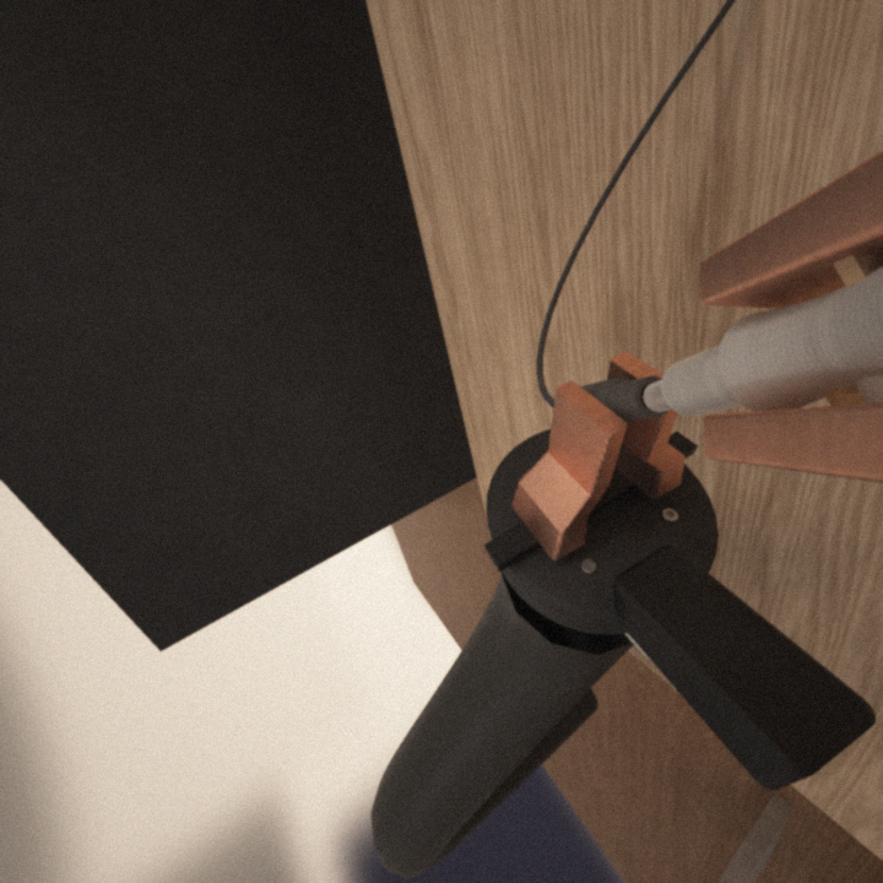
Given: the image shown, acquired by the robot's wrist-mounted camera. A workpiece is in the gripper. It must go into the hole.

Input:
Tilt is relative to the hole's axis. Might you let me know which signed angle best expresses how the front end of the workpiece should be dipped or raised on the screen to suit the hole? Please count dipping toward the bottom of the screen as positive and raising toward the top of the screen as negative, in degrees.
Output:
-5.5°
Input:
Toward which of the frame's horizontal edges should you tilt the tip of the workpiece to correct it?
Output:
Toward the top edge
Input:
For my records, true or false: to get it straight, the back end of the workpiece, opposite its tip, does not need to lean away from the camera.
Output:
False
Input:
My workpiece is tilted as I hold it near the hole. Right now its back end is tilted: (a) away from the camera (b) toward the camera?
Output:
b
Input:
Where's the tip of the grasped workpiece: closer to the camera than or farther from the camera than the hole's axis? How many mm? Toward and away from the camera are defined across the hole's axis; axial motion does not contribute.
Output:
10 mm closer
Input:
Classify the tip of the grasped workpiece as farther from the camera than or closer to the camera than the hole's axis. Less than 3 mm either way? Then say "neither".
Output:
closer
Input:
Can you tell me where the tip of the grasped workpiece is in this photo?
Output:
[657, 397]
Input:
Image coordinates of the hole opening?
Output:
[653, 396]
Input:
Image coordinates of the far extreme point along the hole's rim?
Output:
[665, 395]
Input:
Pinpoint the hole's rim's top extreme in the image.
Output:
[651, 382]
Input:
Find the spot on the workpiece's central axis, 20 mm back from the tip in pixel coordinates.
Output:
[749, 369]
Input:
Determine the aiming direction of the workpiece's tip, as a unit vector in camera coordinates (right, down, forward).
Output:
[0.01, 0.06, 1.00]
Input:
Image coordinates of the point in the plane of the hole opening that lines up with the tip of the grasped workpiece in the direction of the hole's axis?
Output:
[615, 403]
